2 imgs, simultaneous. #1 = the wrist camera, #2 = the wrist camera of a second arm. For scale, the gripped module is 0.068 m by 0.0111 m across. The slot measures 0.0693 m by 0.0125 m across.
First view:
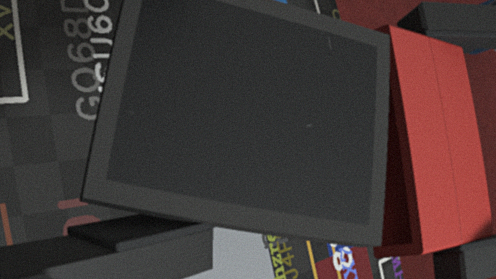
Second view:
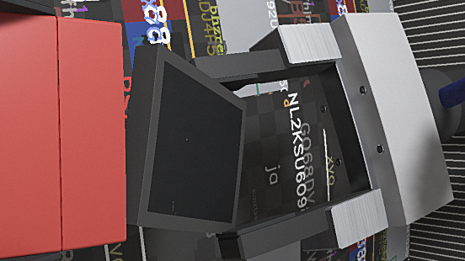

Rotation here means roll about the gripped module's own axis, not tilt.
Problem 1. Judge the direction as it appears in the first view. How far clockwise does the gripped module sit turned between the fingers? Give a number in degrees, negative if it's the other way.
-17
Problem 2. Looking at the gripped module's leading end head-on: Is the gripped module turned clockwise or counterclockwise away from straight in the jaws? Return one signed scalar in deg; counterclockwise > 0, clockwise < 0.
-17
